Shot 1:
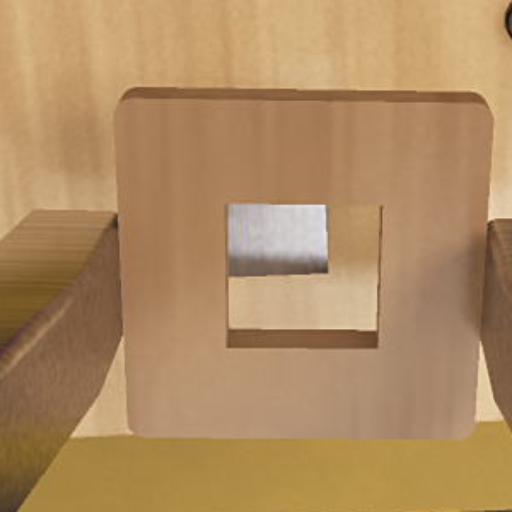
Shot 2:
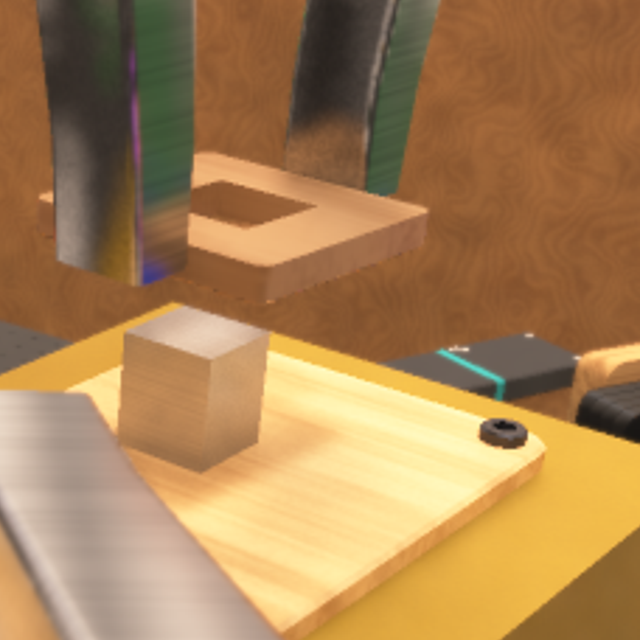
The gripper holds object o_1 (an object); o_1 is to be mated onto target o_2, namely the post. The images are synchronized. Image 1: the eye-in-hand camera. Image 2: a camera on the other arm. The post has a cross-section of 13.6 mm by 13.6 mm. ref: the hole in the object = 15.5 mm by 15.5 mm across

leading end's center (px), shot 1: (303, 260)
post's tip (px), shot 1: (264, 219)
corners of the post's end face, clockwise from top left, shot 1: (198, 163), (322, 158), (328, 273), (208, 278)
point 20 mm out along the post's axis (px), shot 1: (255, 287)
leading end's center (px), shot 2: (229, 239)
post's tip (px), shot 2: (197, 331)
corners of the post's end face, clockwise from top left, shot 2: (124, 331), (184, 305), (270, 331), (211, 359)
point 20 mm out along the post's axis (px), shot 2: (211, 183)
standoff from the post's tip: 11.7 mm
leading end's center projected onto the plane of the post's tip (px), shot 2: (220, 324)
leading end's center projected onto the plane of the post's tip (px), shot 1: (305, 222)
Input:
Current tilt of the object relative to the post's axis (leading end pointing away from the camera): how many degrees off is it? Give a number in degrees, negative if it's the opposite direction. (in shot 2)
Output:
-1
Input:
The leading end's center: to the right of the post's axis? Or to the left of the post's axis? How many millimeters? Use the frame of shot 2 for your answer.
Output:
right, 2.9 mm
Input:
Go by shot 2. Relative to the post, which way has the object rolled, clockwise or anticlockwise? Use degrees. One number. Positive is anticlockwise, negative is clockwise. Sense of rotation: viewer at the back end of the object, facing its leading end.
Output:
-3
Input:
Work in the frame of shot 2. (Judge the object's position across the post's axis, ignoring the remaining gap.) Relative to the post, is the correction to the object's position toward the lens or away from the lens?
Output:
Toward the lens
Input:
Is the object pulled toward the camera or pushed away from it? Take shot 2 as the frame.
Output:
pushed
